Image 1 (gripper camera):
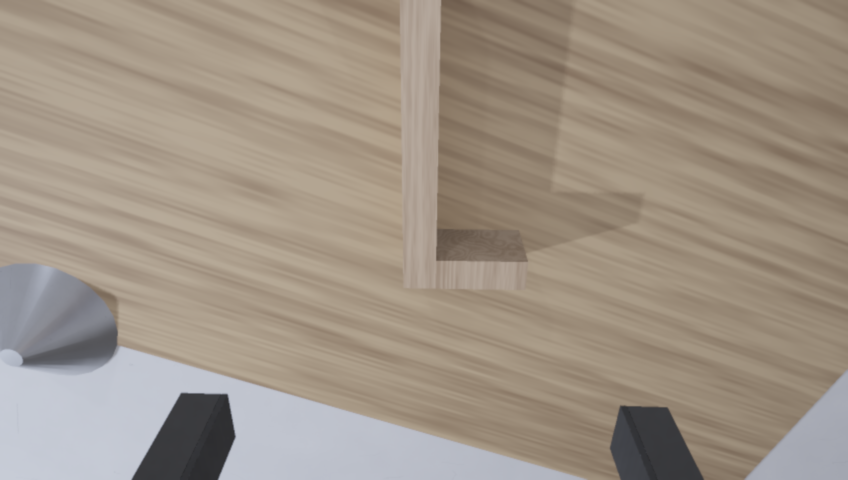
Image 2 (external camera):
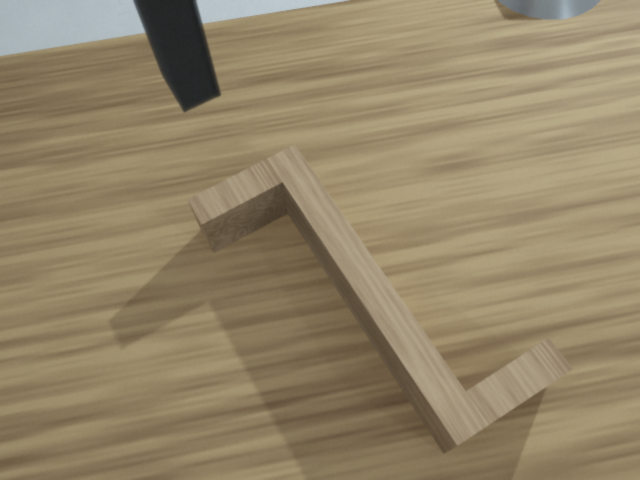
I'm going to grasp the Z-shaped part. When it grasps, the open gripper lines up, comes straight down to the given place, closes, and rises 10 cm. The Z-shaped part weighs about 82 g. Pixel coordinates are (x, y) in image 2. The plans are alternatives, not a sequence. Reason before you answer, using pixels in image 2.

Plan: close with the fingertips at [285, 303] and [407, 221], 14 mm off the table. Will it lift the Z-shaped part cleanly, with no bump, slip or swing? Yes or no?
Way in: clear.
The fingers overlap it by 21 mm from their tips.
Width at the pads: 16 mm
Once gripped, the pads press on it head-on.
Weight: about 82 g
Center of mass: [365, 291], 18 mm horizontally from the middle of where it's gripped
The pads can hold that.
Answer: Yes

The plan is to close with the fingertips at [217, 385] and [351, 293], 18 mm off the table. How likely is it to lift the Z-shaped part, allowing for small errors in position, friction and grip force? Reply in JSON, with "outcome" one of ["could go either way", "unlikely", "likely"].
Way in: a finger hits the Z-shaped part at [346, 271].
Answer: {"outcome": "unlikely"}

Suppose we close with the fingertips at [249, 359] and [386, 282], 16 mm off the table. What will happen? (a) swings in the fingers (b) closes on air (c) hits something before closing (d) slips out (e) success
Way in: clear.
The fingers overlap it by 18 mm from their tips.
Width at the pads: 15 mm
Once gripped, the pads press on it head-on.
Weight: about 82 g
Center of mass: [365, 291], 1 mm horizontally from the middle of where it's gripped
The pads can hold that.
Answer: e

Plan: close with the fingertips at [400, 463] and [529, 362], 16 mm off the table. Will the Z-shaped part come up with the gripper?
Way in: a finger hits the Z-shaped part at [537, 344].
Answer: No
